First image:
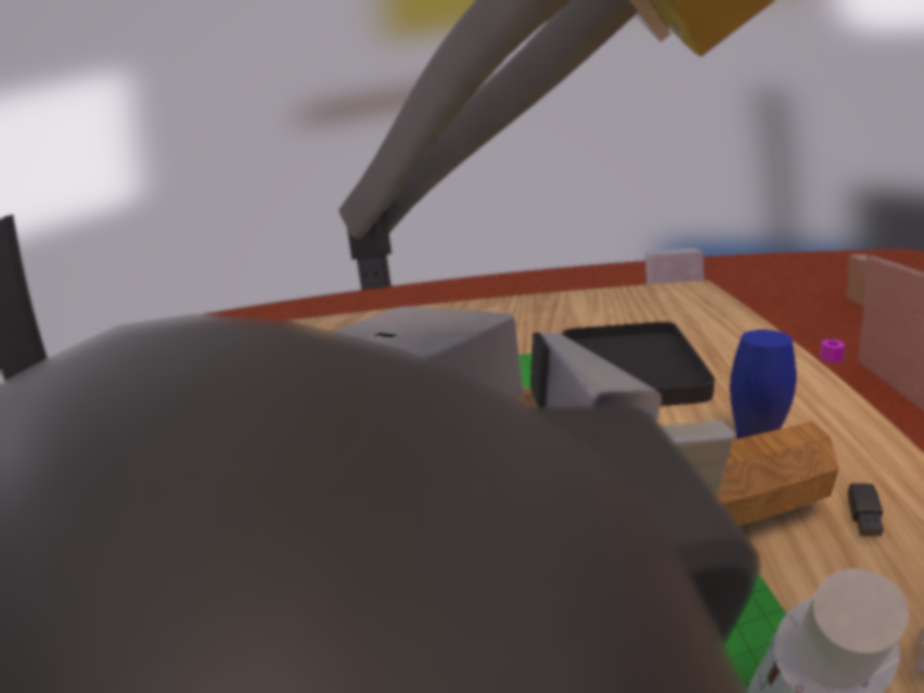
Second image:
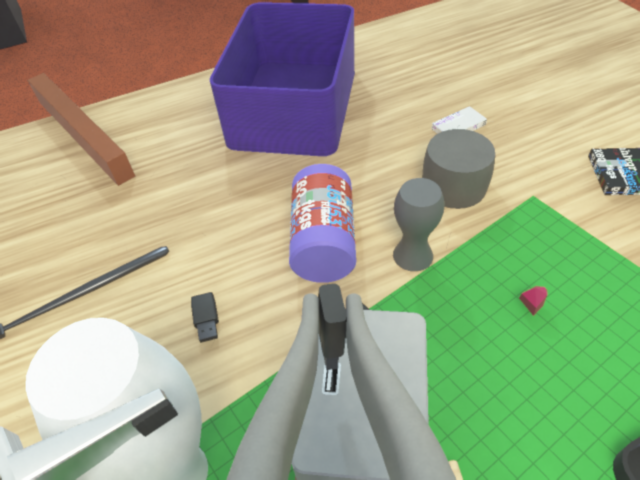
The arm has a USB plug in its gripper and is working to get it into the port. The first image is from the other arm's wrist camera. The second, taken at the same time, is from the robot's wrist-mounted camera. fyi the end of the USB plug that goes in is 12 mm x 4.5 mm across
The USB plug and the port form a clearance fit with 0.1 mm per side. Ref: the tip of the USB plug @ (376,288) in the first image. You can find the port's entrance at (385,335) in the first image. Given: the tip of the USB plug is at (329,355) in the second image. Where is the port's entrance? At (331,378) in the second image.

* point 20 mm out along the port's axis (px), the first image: (375,285)
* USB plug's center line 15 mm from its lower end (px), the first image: (370,249)
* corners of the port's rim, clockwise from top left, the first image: (371,335), (380,332), (400,334), (390,338)
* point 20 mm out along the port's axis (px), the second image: (329,354)
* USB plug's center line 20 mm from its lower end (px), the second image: (331,326)
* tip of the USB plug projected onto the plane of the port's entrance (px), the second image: (331,377)
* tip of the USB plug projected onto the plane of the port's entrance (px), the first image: (385,335)

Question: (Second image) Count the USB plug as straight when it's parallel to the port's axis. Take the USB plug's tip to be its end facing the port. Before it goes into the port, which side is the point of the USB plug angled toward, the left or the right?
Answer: It's angled toward the left.

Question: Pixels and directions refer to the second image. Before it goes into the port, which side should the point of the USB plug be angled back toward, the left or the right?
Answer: It should be angled back toward the right.

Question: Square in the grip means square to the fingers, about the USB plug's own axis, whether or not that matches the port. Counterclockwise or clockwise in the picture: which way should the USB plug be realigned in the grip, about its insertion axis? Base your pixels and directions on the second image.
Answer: clockwise

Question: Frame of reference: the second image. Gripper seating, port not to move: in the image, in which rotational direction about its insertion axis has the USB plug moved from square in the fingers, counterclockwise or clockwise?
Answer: Counterclockwise

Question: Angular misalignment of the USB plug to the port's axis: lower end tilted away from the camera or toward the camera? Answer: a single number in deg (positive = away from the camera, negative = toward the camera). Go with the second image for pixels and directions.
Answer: -1

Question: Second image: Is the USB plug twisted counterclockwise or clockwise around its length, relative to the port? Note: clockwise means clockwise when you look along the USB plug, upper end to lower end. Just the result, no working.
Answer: counterclockwise
